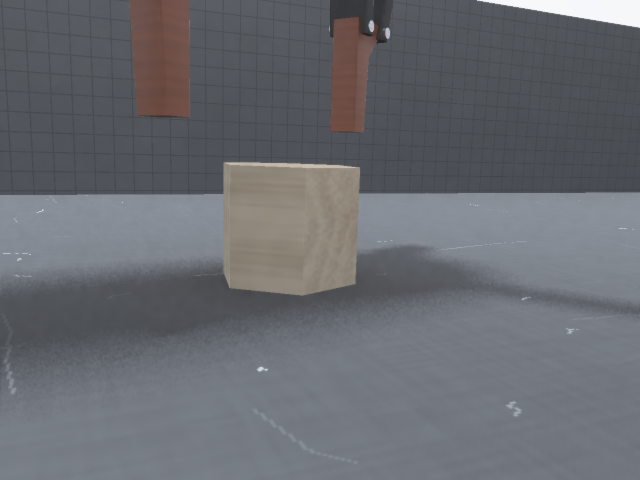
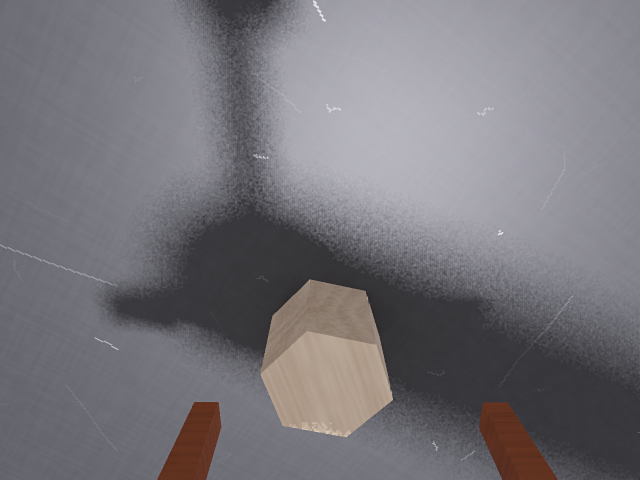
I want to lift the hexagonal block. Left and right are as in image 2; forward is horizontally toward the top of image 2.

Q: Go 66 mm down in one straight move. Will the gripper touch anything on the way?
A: Yes
